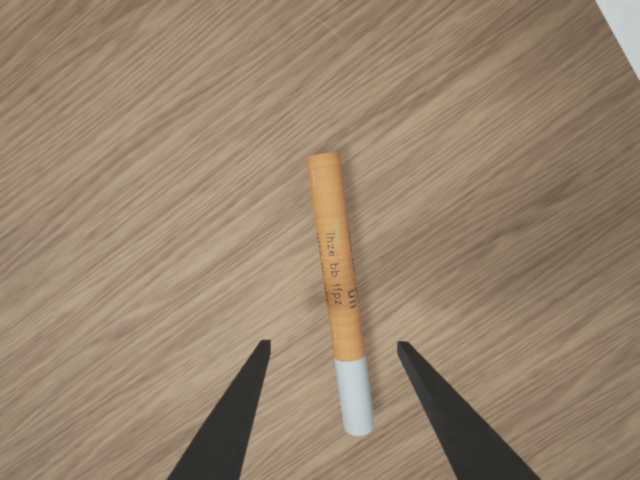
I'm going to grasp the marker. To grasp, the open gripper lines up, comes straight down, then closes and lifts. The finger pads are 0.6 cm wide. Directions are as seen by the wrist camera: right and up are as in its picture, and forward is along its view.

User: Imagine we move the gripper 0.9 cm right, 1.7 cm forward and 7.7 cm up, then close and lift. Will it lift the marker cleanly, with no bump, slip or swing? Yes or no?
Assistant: Yes

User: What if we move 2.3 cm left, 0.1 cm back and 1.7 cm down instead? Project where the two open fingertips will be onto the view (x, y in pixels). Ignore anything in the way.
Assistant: (216, 385) and (343, 386)

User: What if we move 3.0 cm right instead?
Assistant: (340, 345) and (465, 346)

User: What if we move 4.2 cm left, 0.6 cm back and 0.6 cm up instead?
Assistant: (166, 334) and (298, 335)

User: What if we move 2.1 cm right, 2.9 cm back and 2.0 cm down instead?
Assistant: (319, 428) and (475, 429)

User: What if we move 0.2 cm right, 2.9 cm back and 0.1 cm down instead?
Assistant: (264, 372) and (421, 374)

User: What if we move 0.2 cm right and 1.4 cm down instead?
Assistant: (274, 378) and (400, 380)
